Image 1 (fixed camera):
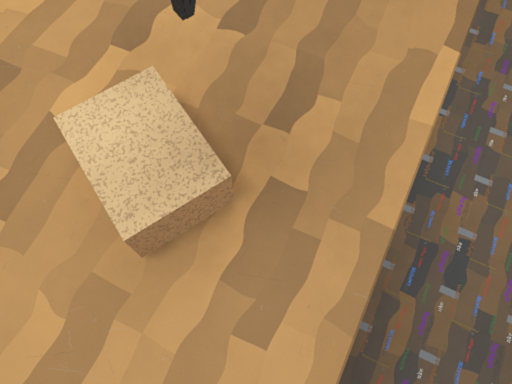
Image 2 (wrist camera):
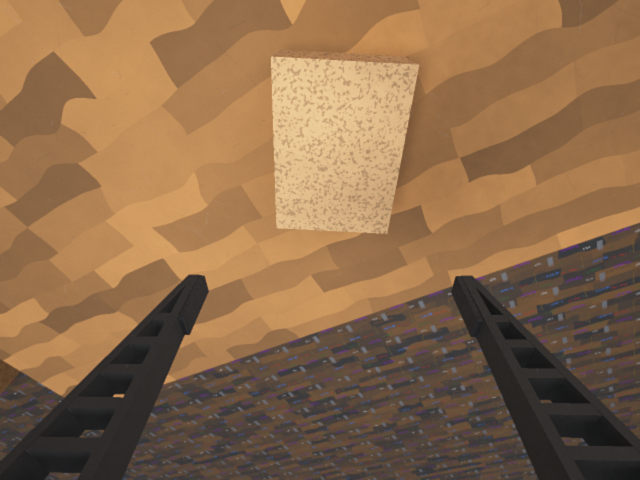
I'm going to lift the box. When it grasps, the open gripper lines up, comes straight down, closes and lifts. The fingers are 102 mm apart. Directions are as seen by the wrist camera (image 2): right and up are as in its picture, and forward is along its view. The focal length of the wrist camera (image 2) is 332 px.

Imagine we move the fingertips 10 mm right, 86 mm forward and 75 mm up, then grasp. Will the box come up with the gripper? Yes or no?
Yes

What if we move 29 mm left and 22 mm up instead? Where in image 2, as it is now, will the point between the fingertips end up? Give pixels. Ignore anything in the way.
(258, 230)

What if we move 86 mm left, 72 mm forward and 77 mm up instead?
(190, 146)

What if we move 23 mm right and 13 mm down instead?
(384, 314)

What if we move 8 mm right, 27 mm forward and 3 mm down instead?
(344, 282)

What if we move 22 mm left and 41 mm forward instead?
(285, 273)

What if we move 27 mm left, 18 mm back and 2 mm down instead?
(254, 294)

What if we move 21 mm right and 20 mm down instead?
(380, 331)

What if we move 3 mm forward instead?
(328, 282)
